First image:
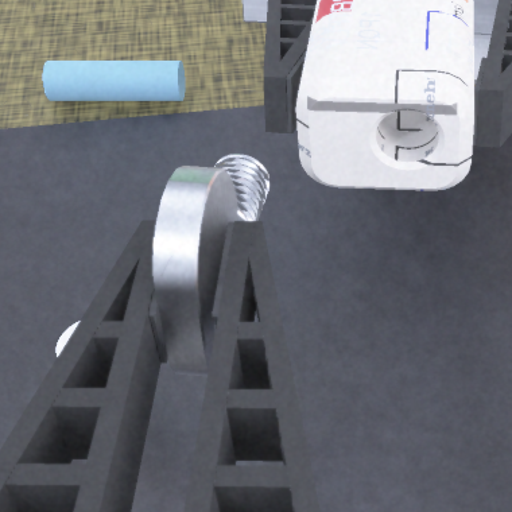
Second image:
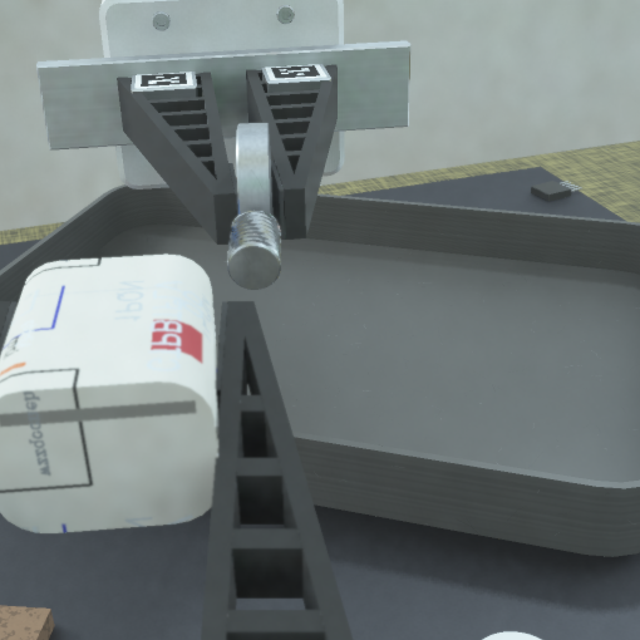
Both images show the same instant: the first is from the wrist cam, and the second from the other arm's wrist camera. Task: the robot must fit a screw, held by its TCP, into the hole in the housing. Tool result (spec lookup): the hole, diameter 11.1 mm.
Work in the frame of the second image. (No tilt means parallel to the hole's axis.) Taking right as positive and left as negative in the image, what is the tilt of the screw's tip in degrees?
-4°
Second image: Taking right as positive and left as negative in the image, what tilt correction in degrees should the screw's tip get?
4°
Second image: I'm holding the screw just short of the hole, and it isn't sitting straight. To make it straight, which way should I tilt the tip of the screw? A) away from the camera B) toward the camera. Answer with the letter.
B
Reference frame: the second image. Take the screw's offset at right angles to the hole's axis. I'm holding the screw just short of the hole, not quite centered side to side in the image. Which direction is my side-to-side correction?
Leftward.
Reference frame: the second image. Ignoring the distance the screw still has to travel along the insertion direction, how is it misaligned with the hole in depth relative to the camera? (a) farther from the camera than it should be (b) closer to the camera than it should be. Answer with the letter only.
b
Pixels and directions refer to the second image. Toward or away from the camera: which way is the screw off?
Toward the camera
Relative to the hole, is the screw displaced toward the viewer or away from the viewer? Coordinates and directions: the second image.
Toward the viewer
